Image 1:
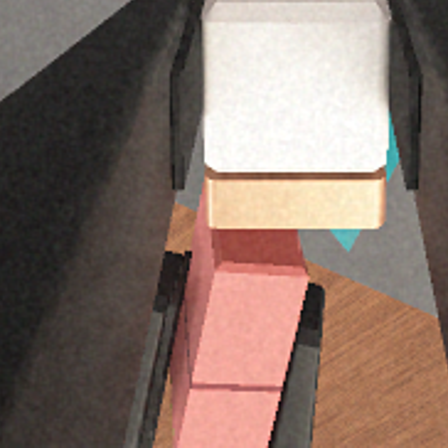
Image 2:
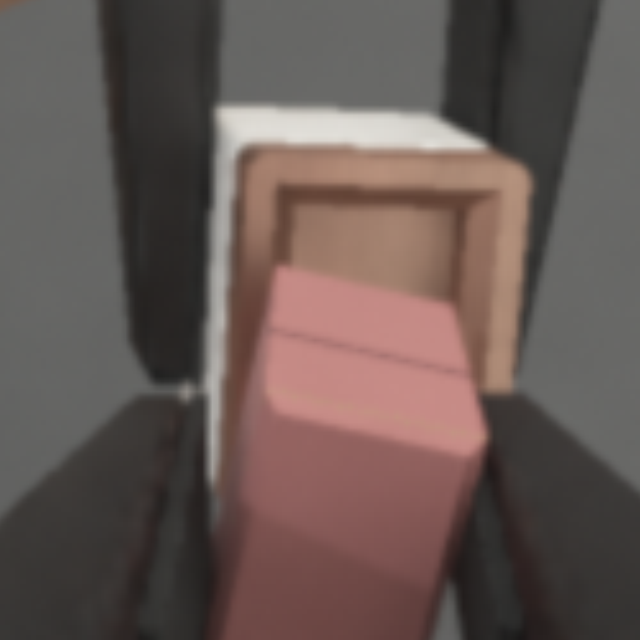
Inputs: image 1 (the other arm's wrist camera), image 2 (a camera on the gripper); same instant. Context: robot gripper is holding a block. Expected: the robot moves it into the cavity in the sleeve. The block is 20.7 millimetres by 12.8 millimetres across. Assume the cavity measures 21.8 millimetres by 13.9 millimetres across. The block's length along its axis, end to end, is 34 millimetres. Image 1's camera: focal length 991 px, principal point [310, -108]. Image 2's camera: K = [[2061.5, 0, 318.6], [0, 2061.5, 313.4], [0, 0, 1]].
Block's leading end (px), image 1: [254, 220]
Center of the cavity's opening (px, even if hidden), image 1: [295, 163]
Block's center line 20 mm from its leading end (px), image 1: [229, 335]
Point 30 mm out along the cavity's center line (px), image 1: [294, 347]
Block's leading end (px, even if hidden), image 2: [331, 417]
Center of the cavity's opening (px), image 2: [377, 349]
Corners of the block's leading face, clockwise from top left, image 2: [286, 277], [435, 311], [373, 552], [228, 520]
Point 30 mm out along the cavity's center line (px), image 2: [482, 464]
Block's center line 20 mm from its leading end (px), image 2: [332, 508]
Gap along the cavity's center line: 10.6 mm
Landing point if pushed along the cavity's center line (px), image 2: [303, 379]
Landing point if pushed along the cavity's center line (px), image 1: [254, 153]
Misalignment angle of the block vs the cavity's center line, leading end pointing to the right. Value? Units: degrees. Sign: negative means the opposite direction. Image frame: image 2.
11
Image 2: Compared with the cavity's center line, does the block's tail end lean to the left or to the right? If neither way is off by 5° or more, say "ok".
Left
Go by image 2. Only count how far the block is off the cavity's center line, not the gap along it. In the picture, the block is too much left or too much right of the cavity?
Too much left
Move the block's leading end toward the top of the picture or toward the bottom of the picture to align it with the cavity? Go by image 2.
Up
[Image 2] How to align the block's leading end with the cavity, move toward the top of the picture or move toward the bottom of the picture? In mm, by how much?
2.1 mm up
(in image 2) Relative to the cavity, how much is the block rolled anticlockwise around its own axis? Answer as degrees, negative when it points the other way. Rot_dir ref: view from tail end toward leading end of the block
-9
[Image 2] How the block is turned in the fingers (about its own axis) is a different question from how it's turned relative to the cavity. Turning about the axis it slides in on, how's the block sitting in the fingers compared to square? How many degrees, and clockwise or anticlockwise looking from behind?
14 degrees clockwise
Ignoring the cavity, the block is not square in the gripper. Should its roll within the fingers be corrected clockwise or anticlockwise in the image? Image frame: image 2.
Anticlockwise
